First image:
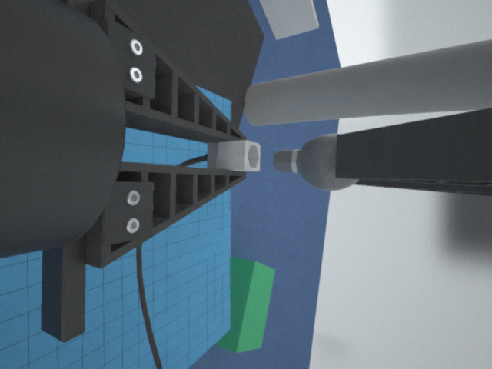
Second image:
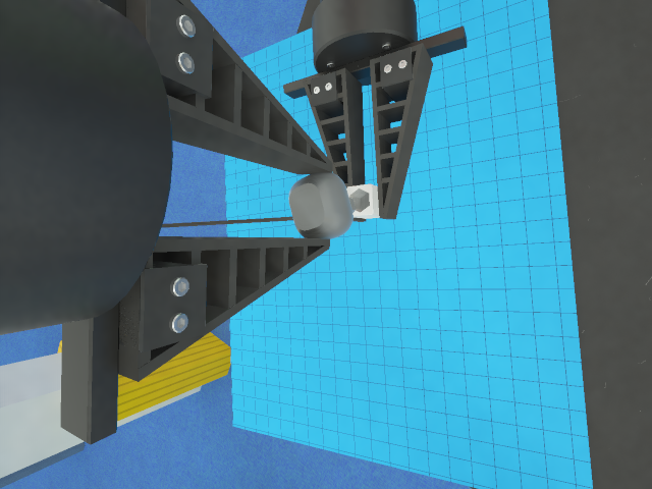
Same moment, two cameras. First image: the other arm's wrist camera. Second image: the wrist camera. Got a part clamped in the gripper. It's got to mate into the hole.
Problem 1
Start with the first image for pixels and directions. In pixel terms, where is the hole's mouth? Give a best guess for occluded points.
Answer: (253, 156)
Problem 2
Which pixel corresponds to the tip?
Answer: (275, 160)
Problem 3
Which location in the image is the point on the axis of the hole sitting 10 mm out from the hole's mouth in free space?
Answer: (271, 155)
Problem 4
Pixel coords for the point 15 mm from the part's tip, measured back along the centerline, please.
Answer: (304, 161)
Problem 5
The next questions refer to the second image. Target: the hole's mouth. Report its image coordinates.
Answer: (359, 200)
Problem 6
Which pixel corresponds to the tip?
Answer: (348, 207)
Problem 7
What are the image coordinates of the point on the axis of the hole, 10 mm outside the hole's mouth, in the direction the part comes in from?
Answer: (351, 198)
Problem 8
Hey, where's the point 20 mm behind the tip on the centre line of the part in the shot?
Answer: (329, 207)
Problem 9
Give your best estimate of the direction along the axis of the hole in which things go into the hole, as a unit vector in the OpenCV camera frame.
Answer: [0.49, 0.00, 0.87]
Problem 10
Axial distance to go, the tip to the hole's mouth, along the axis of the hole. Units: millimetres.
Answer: 10.3 mm
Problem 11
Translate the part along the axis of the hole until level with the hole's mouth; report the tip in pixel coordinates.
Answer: (356, 208)
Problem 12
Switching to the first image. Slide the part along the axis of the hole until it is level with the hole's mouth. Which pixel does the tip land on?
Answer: (256, 160)
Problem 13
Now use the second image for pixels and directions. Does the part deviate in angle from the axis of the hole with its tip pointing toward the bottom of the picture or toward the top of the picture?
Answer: up
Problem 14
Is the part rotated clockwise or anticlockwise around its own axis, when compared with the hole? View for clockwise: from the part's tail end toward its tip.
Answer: anticlockwise
